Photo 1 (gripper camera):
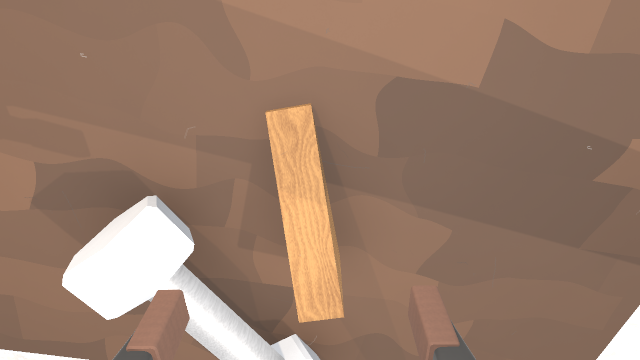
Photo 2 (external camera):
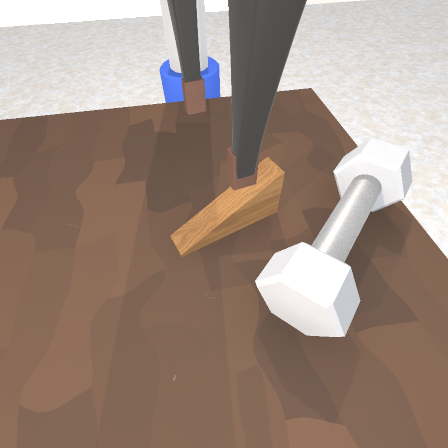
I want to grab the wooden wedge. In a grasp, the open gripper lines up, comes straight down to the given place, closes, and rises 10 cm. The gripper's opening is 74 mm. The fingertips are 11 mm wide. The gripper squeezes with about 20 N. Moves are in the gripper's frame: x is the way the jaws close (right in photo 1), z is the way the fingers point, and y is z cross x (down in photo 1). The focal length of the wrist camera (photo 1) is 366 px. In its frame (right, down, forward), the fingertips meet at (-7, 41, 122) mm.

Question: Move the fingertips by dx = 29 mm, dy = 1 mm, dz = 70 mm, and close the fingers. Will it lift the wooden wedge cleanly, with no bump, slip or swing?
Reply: No

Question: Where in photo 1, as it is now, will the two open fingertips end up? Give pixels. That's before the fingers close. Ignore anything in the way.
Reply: (289, 199) and (436, 196)
